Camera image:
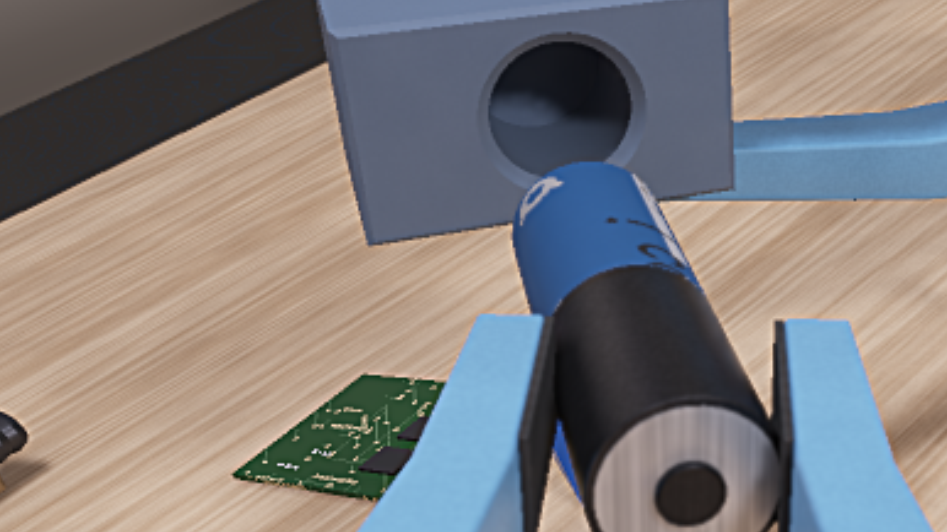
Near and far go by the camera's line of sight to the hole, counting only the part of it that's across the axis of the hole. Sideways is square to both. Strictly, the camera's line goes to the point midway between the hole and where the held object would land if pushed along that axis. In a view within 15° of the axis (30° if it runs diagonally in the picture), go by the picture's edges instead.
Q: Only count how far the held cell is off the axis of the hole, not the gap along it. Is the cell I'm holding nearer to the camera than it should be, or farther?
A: It's farther than it should be.
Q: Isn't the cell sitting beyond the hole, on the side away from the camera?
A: Yes
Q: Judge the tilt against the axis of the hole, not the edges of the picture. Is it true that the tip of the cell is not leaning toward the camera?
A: Yes
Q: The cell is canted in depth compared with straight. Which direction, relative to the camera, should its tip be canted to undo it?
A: Toward the camera
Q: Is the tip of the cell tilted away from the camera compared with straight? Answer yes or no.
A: yes
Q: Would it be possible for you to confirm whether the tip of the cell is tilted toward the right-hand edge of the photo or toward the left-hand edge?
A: It is tilted toward the right-hand edge.
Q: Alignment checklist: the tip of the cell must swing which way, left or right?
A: left
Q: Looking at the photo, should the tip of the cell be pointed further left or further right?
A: It should be pointed further left.
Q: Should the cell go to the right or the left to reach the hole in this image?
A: The right
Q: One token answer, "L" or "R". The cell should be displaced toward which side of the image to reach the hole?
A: R
